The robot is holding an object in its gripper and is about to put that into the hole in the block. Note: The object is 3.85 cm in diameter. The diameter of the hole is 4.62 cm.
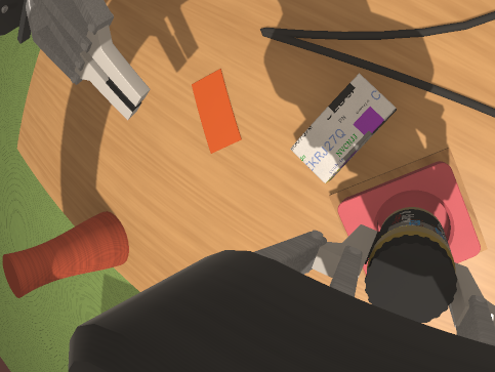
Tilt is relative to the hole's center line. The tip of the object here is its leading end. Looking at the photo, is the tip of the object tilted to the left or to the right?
To the right.
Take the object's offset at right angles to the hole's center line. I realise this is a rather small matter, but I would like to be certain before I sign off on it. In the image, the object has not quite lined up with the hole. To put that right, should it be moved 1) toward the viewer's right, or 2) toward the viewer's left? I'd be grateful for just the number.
1
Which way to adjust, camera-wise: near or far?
Near.
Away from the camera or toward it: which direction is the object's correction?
Toward the camera.
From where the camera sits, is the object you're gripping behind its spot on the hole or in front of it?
Behind
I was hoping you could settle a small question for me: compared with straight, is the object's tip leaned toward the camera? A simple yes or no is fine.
No
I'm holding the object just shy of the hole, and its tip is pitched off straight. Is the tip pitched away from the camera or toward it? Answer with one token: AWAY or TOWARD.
AWAY
